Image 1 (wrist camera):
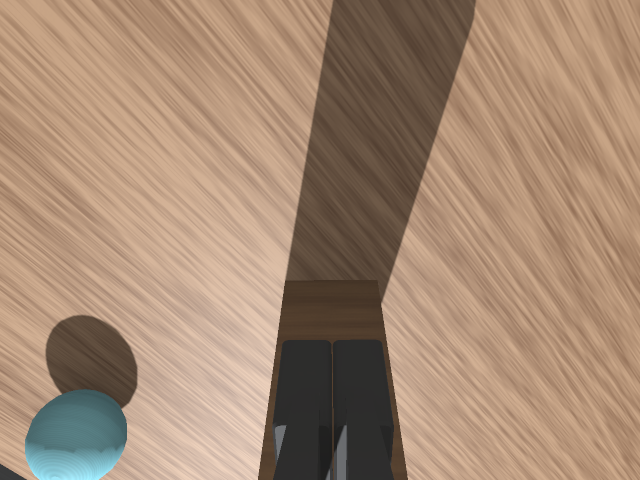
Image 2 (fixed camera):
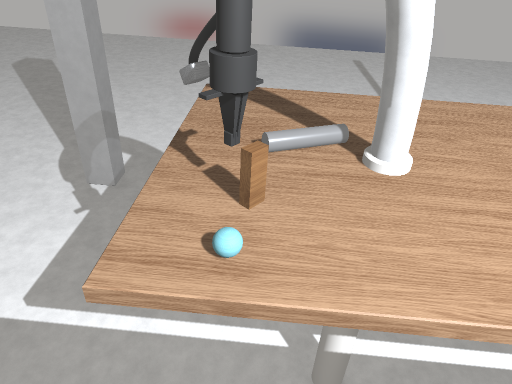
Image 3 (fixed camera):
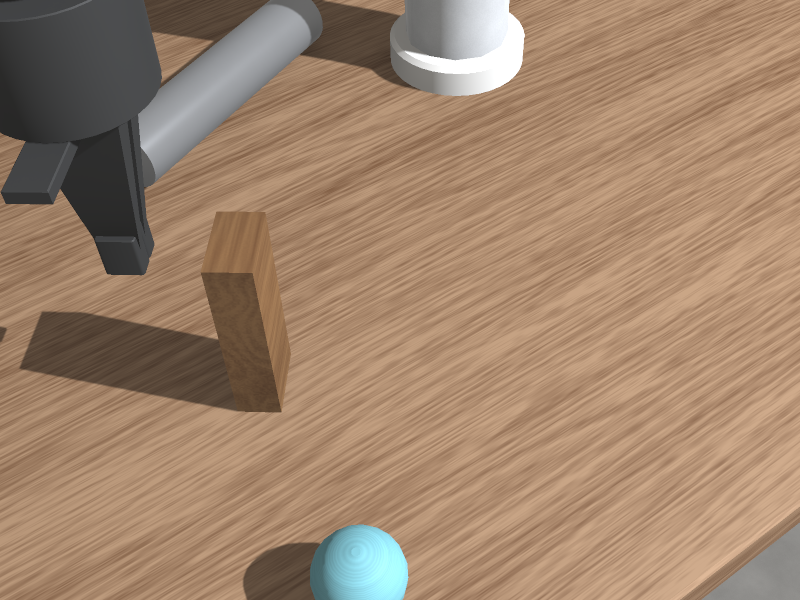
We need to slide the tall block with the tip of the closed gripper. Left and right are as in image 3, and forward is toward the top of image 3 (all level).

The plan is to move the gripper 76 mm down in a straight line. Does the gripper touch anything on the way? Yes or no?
No
